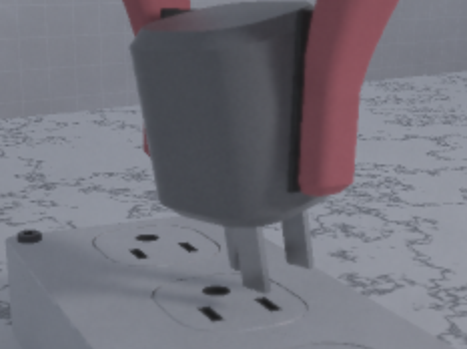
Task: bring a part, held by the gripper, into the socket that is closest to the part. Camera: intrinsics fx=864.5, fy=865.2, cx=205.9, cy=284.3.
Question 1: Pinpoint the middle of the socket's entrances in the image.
(228, 300)

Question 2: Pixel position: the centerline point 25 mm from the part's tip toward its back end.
(244, 155)

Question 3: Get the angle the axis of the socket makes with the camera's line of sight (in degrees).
68

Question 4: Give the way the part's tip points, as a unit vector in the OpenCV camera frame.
[0.16, 0.90, 0.42]

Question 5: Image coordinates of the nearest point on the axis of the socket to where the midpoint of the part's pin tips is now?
(228, 277)

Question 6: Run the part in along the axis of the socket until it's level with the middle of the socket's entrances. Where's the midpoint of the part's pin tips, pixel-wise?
(260, 295)

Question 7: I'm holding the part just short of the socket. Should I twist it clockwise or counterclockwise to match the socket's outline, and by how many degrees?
Clockwise, 17 degrees.

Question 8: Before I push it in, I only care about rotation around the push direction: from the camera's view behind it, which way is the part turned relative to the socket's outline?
Counterclockwise

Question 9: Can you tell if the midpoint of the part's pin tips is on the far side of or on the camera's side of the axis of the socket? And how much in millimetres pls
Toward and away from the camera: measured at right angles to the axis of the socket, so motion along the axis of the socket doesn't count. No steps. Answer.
3 mm to the far side

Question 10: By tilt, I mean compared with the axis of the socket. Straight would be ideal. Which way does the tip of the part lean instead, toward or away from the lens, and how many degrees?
Away from the lens, 5°

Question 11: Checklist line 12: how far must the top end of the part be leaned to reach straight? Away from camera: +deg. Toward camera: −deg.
5°
